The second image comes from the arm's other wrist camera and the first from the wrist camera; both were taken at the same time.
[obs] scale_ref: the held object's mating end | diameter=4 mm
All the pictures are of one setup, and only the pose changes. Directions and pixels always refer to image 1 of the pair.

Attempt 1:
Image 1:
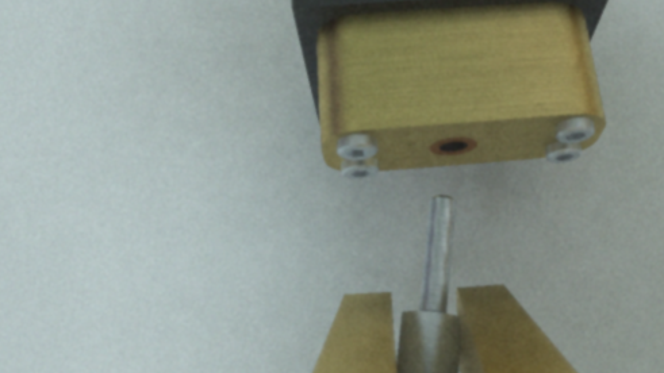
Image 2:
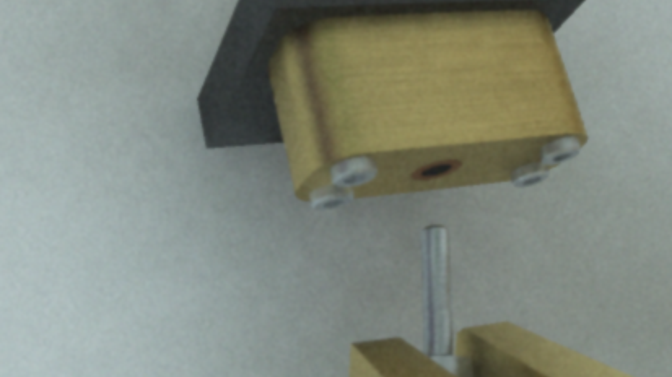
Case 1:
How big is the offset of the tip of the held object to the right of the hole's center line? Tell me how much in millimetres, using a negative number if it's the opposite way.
-2.4
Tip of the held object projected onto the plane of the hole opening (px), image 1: (438, 148)
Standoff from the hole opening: 8.1 mm

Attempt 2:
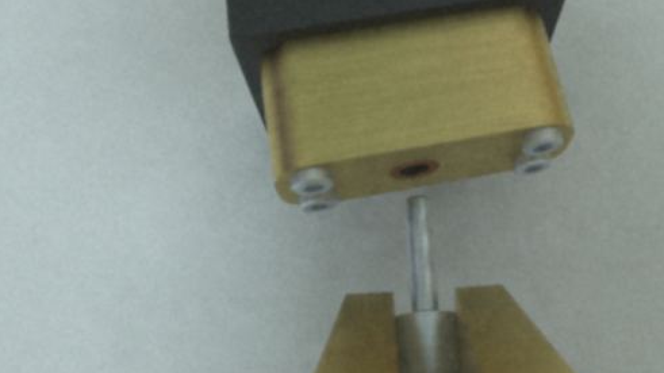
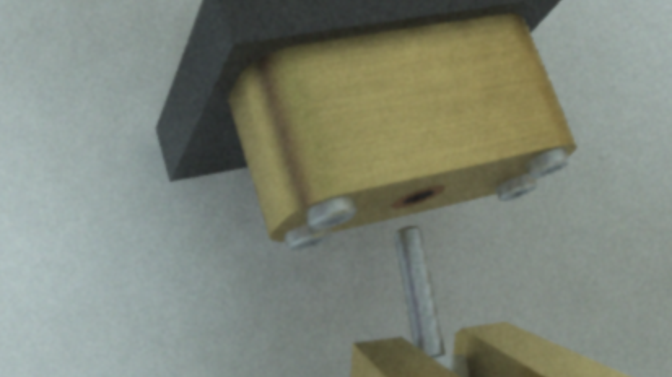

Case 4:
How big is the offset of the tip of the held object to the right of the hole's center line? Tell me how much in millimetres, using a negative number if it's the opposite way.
-0.4
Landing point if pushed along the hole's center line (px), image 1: (414, 182)
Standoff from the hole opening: 2.5 mm

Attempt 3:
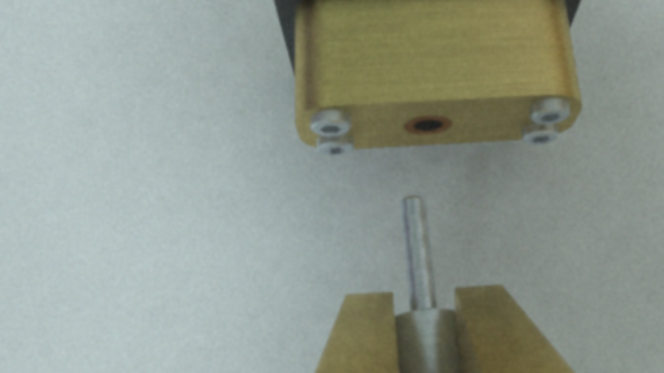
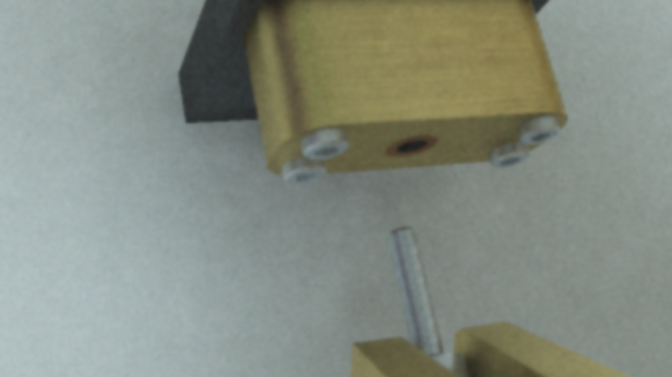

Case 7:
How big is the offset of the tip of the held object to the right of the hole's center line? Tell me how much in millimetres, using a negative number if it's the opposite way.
-3.2
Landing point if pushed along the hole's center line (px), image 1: (407, 132)
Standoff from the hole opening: 10.9 mm
